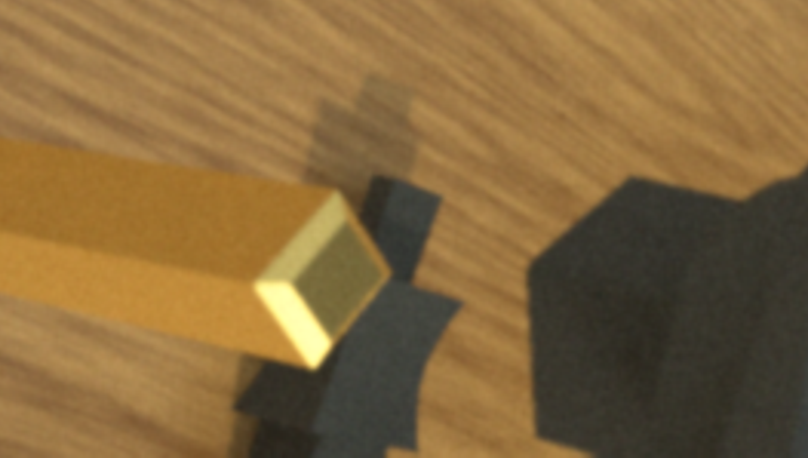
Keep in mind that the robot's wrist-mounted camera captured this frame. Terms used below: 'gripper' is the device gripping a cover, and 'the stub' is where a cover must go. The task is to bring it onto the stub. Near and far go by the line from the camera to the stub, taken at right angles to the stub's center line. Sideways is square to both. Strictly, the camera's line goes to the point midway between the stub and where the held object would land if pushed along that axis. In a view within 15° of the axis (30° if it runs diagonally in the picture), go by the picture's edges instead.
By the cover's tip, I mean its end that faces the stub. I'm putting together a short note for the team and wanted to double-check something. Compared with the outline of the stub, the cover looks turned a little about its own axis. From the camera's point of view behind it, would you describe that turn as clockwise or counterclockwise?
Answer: Clockwise
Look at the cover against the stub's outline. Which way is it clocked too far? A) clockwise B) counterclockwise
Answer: A
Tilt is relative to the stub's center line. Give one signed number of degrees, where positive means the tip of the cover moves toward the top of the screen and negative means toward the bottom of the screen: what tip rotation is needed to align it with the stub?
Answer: -3
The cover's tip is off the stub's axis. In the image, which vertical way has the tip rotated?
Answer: Up
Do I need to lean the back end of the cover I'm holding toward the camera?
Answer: Yes.
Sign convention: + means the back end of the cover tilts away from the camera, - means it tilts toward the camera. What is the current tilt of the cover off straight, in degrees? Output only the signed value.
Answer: +11
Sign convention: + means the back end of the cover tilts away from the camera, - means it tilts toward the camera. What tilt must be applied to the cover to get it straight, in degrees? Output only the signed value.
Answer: -11
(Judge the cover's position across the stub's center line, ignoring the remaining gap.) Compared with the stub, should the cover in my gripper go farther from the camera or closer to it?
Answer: It should go closer to the camera.
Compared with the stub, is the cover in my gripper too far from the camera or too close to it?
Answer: It's too far from the camera.
